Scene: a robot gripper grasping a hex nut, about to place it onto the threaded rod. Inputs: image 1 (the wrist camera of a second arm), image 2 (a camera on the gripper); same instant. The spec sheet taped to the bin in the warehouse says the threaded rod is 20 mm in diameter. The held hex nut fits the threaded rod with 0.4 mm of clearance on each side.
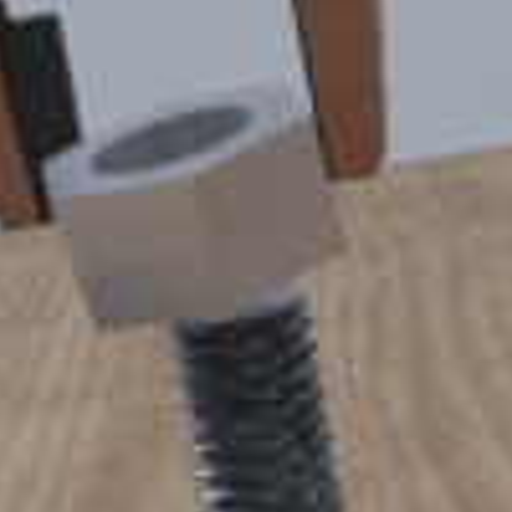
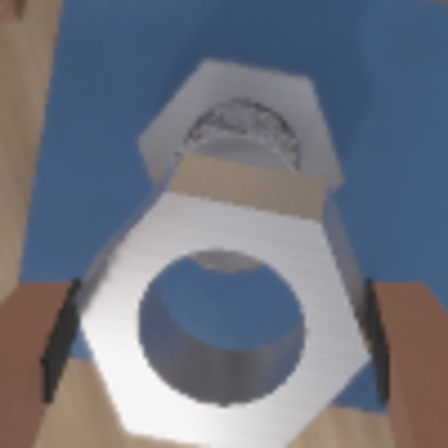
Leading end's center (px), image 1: (213, 268)
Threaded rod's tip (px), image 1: (234, 296)
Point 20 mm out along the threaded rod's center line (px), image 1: (207, 142)
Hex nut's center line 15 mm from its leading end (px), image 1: (176, 155)
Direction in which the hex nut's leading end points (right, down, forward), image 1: [0.28, 0.84, 0.46]
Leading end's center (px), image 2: (235, 279)
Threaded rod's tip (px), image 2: (232, 203)
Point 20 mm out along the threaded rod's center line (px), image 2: (228, 225)
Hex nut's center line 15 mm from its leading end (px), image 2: (222, 323)
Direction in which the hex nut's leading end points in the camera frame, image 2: [0.08, -0.35, 0.93]
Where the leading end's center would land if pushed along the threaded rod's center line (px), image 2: (236, 271)
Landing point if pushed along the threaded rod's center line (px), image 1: (221, 313)
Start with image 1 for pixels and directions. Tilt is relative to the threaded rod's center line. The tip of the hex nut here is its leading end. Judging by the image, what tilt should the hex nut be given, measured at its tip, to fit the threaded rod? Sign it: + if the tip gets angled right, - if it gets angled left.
-7°
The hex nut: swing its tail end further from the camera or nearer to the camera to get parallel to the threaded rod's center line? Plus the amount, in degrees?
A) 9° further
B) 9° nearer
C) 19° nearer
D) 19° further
A
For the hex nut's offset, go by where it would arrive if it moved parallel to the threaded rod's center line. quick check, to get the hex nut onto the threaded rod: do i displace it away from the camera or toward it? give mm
away from the camera, 9.1 mm
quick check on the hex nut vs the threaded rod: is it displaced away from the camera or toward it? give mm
toward the camera, 9.1 mm
